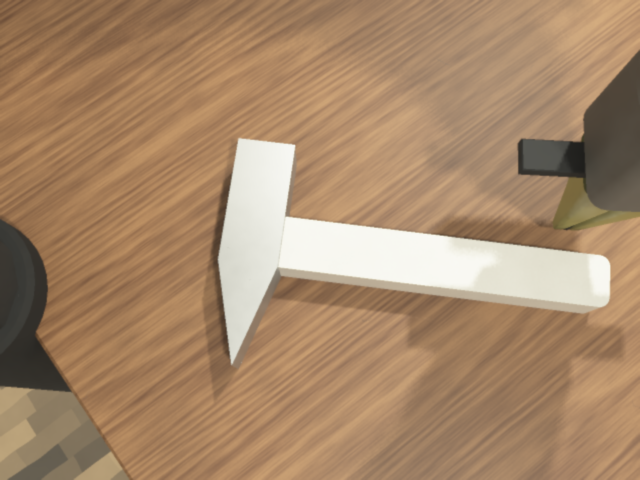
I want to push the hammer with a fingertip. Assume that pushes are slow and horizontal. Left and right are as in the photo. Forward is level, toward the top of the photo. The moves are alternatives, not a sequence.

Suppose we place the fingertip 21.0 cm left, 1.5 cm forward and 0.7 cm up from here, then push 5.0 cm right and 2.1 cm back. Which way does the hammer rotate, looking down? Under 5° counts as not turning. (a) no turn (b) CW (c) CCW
a

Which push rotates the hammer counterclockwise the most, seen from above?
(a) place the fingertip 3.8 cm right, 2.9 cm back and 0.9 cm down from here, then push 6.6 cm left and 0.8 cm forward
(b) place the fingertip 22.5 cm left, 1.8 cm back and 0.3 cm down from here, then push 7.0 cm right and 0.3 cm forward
(b)

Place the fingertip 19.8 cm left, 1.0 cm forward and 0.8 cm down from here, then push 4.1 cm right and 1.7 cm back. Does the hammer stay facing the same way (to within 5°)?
Yes.

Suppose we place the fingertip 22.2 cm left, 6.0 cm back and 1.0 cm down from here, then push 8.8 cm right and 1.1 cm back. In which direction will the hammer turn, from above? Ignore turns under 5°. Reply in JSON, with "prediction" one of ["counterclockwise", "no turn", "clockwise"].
{"prediction": "counterclockwise"}

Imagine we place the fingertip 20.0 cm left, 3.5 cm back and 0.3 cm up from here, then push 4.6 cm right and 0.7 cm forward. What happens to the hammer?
It slides, and turns counterclockwise by about 30° (seen from above).

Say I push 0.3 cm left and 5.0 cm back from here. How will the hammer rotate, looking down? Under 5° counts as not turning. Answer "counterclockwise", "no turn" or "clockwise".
clockwise

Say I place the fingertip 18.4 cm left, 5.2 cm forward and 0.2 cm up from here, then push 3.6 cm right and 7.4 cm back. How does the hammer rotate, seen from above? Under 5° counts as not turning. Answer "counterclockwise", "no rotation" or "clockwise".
clockwise

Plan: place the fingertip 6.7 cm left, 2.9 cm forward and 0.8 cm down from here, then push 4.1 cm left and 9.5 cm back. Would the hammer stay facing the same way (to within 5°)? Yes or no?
No

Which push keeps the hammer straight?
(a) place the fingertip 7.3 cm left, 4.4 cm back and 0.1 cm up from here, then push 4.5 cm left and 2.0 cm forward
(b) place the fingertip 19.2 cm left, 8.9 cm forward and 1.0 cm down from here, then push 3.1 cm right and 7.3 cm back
(b)
